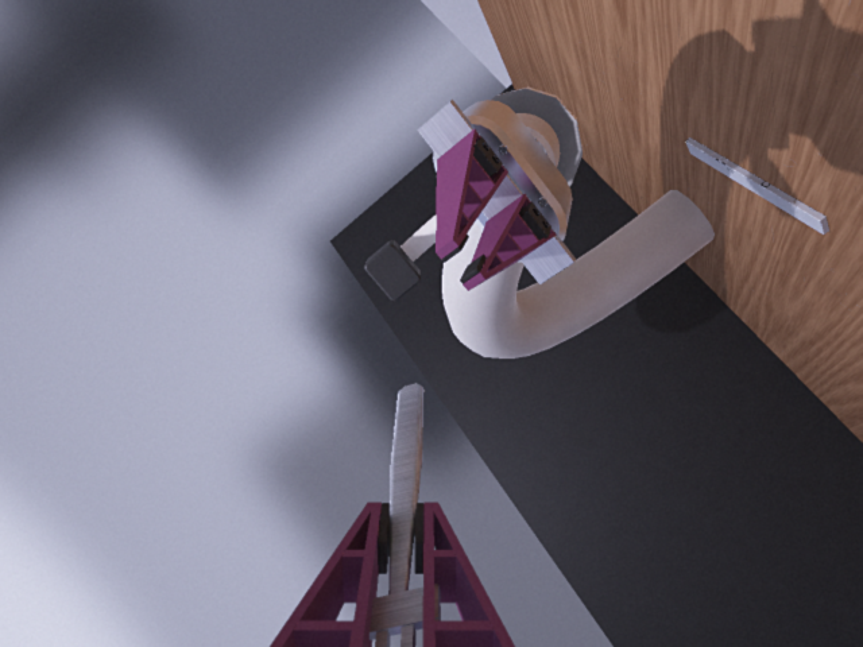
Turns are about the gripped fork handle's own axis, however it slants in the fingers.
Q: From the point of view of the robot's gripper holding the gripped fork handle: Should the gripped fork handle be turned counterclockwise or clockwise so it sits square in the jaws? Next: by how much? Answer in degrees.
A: 15.6° clockwise
